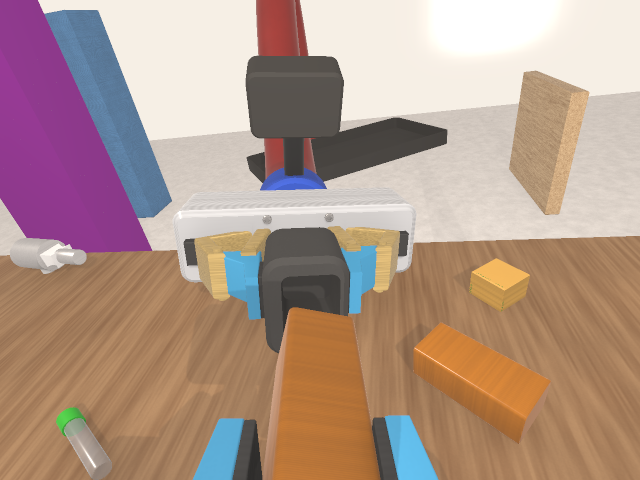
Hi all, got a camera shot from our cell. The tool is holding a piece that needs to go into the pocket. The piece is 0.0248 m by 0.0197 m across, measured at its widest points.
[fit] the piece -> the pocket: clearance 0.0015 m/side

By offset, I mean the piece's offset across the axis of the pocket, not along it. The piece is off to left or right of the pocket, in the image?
Left

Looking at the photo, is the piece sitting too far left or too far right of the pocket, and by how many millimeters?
Too far left, 0.8 mm

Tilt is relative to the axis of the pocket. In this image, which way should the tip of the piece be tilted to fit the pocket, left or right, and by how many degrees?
Left, 5 degrees

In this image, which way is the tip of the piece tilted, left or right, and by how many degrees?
Right, 5 degrees

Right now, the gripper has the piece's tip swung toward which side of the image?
Right

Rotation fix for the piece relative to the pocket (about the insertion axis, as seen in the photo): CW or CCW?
CCW

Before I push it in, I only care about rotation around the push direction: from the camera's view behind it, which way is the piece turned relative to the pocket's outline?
Clockwise

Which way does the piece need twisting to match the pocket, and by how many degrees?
Counterclockwise, 13°

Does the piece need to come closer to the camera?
No.

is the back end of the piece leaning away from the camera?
yes

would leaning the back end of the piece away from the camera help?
no
